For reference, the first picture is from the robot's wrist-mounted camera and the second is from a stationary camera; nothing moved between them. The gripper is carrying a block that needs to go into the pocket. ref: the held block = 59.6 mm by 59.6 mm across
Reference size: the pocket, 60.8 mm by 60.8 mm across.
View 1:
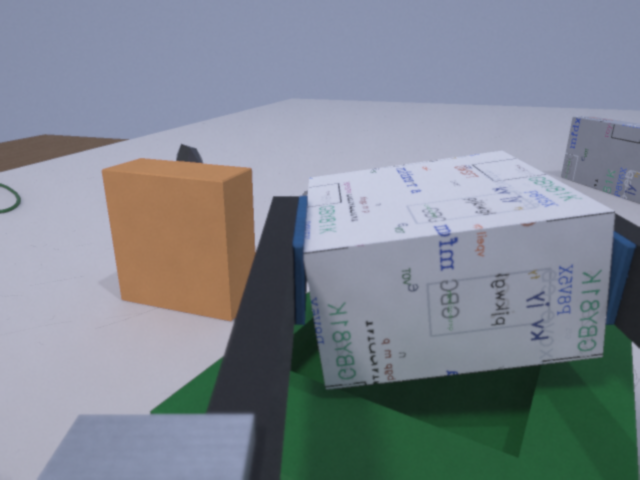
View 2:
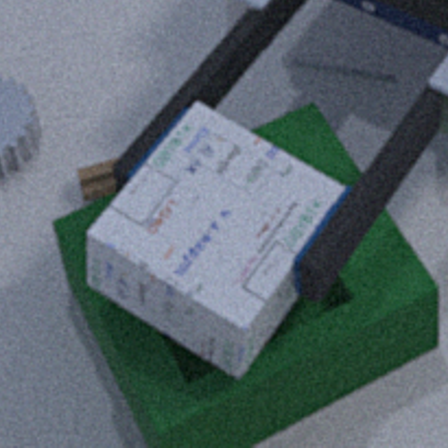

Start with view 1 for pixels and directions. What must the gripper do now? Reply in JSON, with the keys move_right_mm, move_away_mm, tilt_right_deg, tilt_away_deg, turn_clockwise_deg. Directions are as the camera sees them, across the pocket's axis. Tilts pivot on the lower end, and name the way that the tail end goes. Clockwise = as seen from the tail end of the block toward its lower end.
{"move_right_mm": -2.5, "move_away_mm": -4.7, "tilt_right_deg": 8, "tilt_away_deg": 3, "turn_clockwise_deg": 30}
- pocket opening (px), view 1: [419, 337]
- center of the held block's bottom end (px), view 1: [432, 305]
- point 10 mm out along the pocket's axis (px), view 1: [422, 305]
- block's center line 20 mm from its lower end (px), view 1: [427, 238]
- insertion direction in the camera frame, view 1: [-0.01, 0.93, 0.36]
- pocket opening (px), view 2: [232, 270]
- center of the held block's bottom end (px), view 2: [215, 261]
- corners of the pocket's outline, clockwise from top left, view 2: [113, 243], [272, 169], [354, 298], [187, 384]
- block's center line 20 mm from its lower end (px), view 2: [218, 231]
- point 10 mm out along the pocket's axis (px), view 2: [230, 254]
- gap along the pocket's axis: 8 mm
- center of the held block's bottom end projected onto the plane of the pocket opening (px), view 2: [217, 275]
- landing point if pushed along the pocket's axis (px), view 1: [429, 330]
